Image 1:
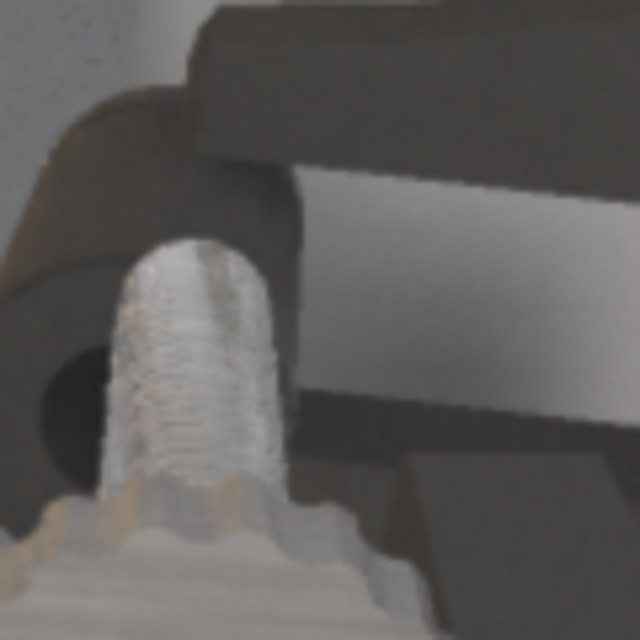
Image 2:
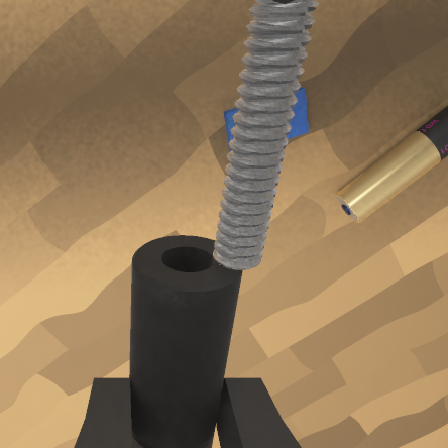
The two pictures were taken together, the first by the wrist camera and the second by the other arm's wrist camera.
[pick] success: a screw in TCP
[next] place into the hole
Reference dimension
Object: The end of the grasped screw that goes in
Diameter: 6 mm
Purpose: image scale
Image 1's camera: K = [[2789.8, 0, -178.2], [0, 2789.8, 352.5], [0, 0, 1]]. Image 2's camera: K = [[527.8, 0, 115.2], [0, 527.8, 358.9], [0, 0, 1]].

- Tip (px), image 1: (193, 308)
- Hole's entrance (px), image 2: (187, 259)
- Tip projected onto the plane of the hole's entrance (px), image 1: (195, 298)
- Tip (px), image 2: (236, 258)
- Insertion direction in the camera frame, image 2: [0.00, 0.77, 0.64]
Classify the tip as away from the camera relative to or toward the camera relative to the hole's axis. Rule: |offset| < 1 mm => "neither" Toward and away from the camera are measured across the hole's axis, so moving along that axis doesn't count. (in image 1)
Toward
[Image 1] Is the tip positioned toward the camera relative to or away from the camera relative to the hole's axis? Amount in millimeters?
Toward, 5.8 mm
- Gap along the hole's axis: 1.4 mm
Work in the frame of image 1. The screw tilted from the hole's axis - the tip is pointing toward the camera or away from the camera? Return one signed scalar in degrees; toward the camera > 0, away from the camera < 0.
-1
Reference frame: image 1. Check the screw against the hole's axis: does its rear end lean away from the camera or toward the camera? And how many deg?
Toward, 1°
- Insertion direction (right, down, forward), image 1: [0.17, -0.29, 0.94]
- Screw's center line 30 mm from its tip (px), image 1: (193, 593)
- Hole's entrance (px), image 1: (119, 422)
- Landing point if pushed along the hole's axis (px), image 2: (234, 268)
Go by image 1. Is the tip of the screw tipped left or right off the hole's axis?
Left
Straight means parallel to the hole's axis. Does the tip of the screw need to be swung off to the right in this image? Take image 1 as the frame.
Yes.
